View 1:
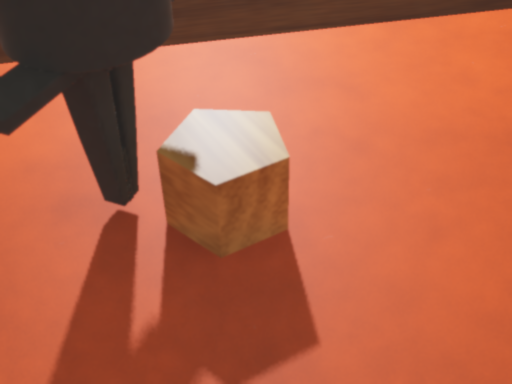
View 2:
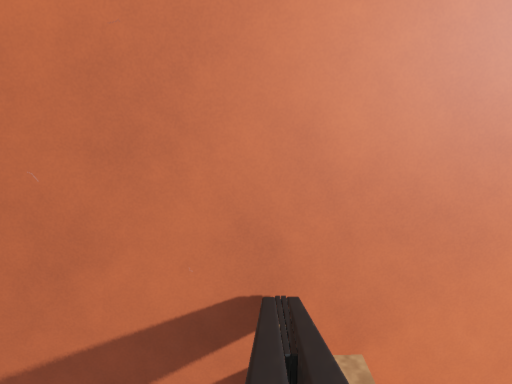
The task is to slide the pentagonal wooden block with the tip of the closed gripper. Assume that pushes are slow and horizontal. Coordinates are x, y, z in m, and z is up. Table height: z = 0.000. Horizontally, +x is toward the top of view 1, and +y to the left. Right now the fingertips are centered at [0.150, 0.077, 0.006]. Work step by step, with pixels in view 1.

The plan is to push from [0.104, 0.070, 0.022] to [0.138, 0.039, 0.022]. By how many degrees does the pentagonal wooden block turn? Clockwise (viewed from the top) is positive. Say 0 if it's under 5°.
Center of mass: [227, 178]
Path: [114, 246] to [206, 182]
Looking along the push, its line passes 0.001 m left of the center of mass.
That leaves almost no lever to turn it.
Answer: 0
